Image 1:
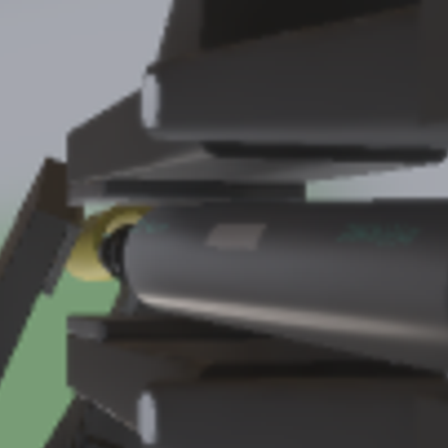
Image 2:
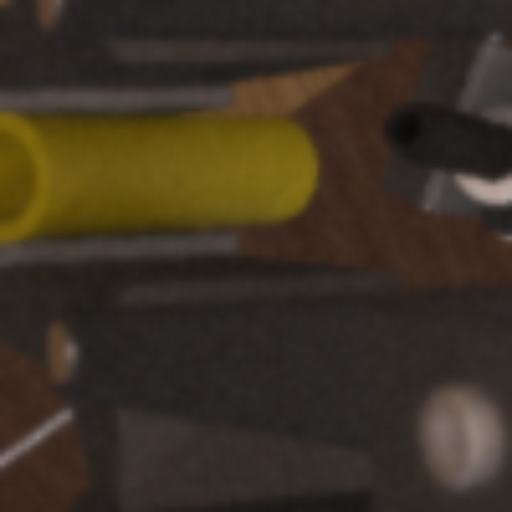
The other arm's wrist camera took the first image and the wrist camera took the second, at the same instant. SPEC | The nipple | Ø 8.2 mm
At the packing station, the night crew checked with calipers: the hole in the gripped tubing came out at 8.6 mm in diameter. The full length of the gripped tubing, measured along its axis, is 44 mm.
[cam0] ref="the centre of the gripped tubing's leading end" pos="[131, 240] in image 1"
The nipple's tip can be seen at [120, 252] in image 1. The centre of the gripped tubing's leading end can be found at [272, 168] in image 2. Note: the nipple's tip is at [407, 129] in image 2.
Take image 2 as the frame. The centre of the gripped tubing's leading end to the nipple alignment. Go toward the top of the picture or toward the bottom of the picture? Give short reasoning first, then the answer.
Leading end at [272, 168], nipple at [407, 129]
Gap along the axis ≈ 22.2 mm
Pushed straight on, it lands at [374, 190]
Its miss has a component of 67.2 px toward the bottom of the picture
Scale that way ≈ 8.15 px/mm
Offset = 67.2 / 8.15 = 8.2 mm
=> Up

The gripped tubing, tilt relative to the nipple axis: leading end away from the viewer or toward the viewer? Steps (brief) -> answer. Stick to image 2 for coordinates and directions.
Leading end at [272, 168]
30 mm back along its center line: [101, 174]
If it were straight, that would be at [100, 132]
The difference has a component of 9.3 px toward the viewer
At about 7.56 px/mm, that's 9.3 / 7.56 = 1.2 mm
Its tail end leans asin(1.2 / 30) = 2° that way, so its leading end points away from the viewer
=> Away

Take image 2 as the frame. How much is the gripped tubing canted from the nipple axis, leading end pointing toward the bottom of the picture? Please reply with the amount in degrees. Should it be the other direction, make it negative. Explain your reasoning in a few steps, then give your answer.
Leading end at [272, 168]
30 mm back along its center line: [101, 174]
If it were straight, that would be at [100, 132]
The difference has a component of 40.3 px toward the bottom of the picture
At about 10.06 px/mm, that's 40.3 / 10.06 = 4.0 mm
Its tail end leans asin(4.0 / 30) = 8° that way, so its leading end points toward the top of the picture
=> -8

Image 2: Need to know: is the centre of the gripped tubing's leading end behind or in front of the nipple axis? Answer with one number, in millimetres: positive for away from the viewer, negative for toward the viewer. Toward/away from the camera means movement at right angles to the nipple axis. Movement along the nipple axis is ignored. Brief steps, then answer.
Image 2: leading end at [272, 168], nipple at [407, 129]
Image 1: leading end at [131, 240], nipple at [120, 252]
Let g be the gap along the axis, d the offset away from image 2's camera, and s the offset downward in image 2
s ≈ 8.2 mm
In image 2 it looks 13.0 mm out along the axis: 0.51 g + 0.86 d - 0.04 s = 13.0
In image 1 it looks -2.1 mm across the axis (down is positive): -1.0 d + 0.02 s = -2.1
Solving: g = 22.3 mm, d = 2.3 mm
=> +2.3

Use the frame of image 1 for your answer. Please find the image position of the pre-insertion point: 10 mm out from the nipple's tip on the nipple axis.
[100, 250]

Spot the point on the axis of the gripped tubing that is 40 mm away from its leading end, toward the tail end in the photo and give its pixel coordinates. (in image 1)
[94, 248]

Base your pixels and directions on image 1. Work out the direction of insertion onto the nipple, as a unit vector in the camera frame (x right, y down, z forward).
[0.28, 0.05, -0.96]

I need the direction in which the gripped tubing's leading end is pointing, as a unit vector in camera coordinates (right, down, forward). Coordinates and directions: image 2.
[0.69, -0.04, 0.72]

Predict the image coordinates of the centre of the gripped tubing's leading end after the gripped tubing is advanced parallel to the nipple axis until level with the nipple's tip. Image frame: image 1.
[178, 243]
